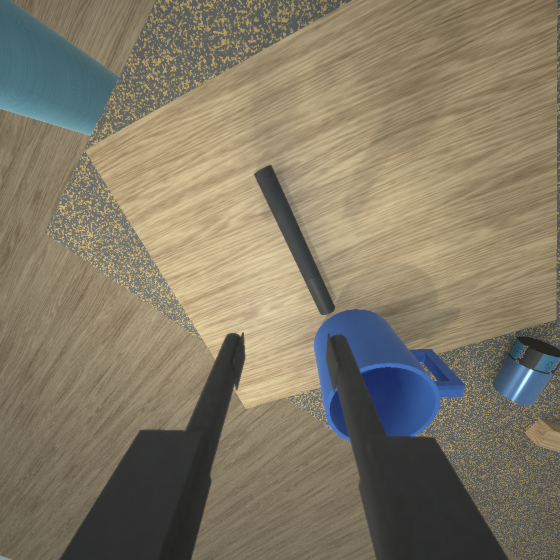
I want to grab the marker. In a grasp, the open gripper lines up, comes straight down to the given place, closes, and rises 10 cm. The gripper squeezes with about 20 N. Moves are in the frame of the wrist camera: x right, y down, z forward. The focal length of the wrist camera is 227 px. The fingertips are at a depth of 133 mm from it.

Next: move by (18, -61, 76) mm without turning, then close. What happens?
It's held firmly, and lifts cleanly.

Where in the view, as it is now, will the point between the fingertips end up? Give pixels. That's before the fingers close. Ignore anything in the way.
(303, 256)

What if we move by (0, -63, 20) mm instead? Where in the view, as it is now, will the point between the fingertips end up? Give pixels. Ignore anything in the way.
(284, 243)

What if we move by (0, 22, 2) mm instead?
(285, 381)
